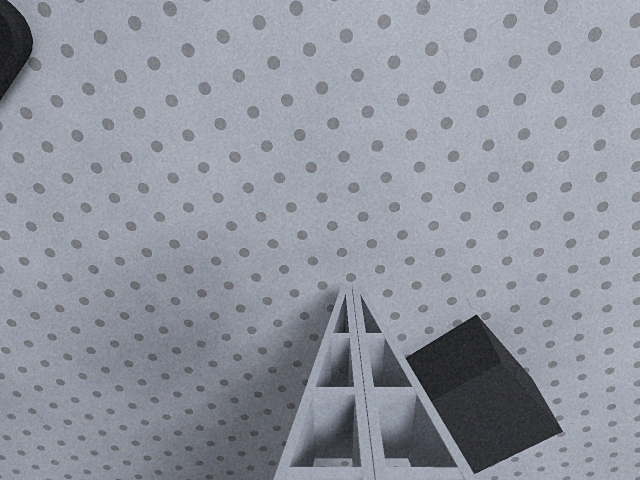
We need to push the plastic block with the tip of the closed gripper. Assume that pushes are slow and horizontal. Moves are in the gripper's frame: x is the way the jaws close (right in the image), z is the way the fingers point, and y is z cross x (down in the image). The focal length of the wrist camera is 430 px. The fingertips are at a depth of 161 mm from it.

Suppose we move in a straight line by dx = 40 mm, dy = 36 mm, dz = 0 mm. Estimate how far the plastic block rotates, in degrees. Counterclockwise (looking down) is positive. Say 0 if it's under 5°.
0
